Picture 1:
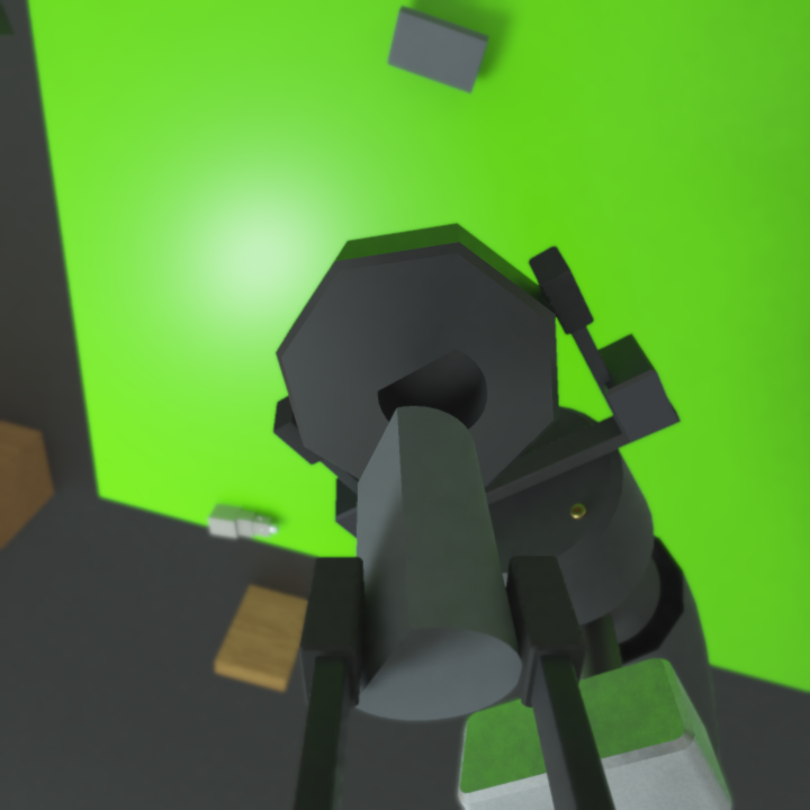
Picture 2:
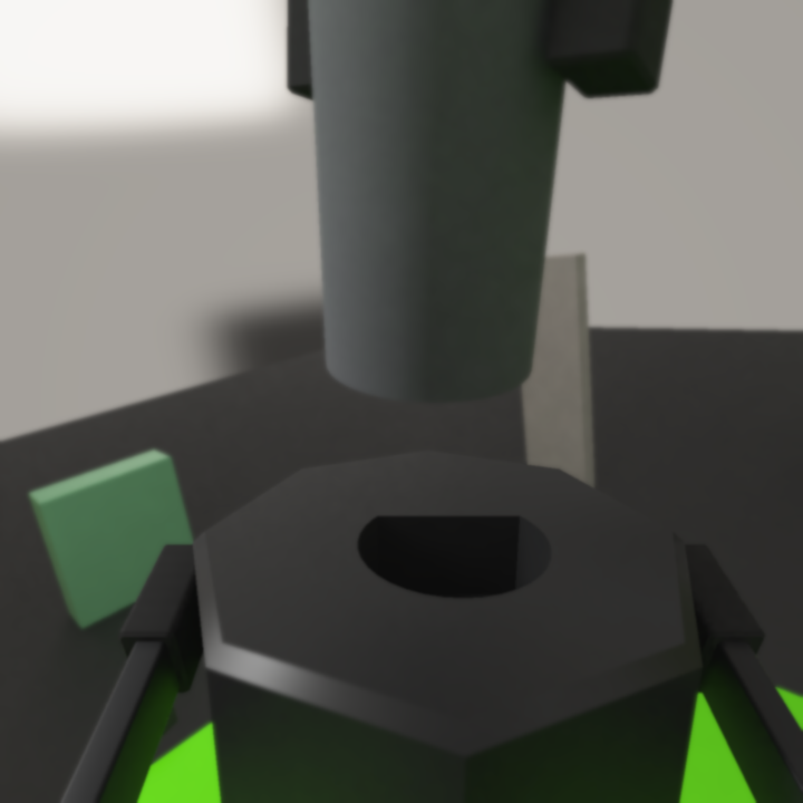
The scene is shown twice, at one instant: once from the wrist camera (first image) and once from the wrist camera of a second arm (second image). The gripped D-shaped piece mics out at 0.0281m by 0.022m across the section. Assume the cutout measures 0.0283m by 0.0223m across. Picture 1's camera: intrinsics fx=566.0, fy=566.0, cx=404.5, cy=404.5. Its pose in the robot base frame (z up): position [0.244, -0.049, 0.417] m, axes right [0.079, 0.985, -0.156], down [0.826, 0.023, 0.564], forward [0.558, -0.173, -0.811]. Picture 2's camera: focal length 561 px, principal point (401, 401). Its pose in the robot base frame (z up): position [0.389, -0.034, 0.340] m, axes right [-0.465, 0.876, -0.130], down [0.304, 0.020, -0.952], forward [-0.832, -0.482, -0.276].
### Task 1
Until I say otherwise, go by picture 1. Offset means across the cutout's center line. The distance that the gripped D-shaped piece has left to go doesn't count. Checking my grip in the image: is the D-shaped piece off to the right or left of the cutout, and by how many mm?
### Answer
Left, 4.2 mm

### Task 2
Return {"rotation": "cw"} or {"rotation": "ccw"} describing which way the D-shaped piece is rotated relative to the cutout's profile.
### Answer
{"rotation": "ccw"}

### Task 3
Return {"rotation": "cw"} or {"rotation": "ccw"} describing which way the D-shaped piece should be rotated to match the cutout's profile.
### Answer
{"rotation": "cw"}

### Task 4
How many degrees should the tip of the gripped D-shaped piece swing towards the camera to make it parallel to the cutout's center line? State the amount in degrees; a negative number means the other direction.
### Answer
-8

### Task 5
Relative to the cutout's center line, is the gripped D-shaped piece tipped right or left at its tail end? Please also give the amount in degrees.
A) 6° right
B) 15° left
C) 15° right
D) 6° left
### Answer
A

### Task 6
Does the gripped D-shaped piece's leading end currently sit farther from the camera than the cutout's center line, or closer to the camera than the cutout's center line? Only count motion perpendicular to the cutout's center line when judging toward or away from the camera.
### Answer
Farther
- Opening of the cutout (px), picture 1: (432, 395)
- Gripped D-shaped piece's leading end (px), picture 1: (410, 457)
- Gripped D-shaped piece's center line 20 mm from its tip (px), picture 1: (416, 530)
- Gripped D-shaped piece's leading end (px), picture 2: (428, 359)
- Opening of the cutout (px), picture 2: (453, 541)
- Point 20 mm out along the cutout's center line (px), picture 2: (456, 411)
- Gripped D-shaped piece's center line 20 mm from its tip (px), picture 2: (433, 207)
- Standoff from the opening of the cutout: 26.9 mm
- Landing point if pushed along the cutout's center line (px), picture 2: (426, 535)
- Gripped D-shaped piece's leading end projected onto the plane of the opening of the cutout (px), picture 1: (415, 396)
